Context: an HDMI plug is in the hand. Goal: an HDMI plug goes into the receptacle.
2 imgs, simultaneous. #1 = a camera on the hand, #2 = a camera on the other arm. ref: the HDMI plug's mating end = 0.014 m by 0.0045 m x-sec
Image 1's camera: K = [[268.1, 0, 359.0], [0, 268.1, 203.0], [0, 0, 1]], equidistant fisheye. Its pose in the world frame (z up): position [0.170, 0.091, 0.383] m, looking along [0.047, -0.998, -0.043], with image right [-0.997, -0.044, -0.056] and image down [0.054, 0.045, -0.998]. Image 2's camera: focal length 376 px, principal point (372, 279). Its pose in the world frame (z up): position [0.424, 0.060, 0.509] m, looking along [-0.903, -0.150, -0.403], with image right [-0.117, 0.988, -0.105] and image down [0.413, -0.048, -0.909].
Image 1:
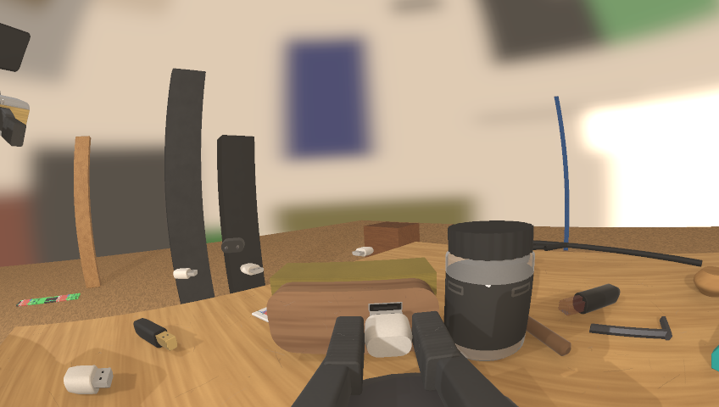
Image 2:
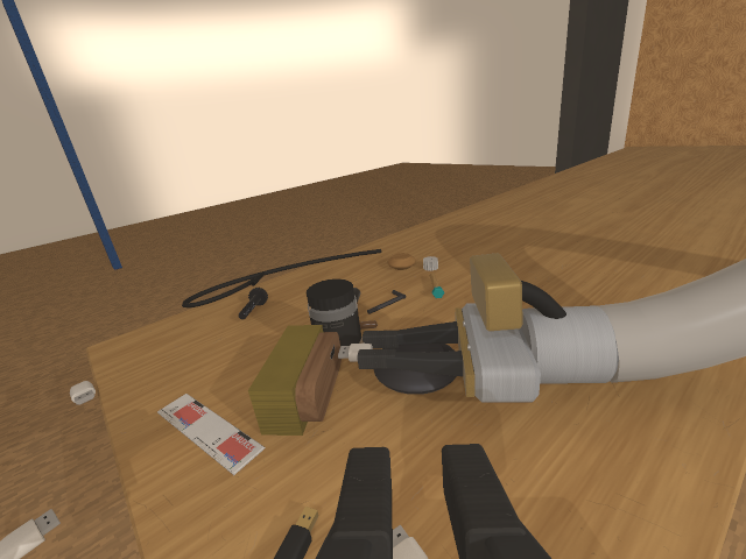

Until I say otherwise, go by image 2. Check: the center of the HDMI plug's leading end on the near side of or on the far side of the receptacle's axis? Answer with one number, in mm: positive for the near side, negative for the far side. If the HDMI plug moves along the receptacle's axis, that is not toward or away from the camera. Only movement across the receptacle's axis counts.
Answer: 0.1
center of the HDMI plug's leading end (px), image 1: (385, 314)
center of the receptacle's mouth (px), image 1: (385, 308)
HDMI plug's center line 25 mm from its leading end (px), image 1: (389, 344)
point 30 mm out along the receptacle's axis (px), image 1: (389, 342)
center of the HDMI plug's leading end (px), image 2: (339, 352)
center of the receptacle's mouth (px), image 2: (332, 352)
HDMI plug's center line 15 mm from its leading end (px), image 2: (357, 352)
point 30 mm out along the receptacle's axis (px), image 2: (367, 352)
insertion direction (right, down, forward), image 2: [-0.99, 0.05, 0.15]
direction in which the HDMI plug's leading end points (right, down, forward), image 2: [-0.99, 0.05, 0.15]
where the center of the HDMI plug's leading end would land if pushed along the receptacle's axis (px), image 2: (332, 352)
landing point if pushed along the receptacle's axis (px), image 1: (385, 309)

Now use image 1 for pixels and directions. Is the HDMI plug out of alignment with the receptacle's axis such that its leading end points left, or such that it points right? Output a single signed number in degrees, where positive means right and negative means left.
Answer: -0.2
